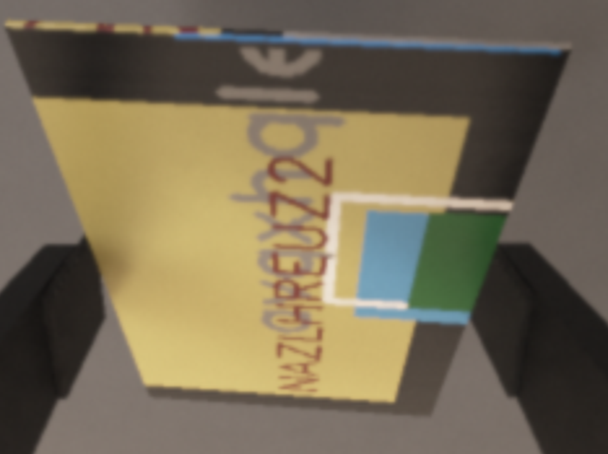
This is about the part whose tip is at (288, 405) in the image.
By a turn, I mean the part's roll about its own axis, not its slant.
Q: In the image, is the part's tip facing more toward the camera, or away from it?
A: Away
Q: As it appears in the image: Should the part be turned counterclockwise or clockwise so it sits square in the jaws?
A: Counterclockwise
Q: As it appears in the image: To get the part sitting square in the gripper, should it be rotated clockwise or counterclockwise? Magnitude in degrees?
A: Counterclockwise, 5°
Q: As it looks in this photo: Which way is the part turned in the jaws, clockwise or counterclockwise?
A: Clockwise
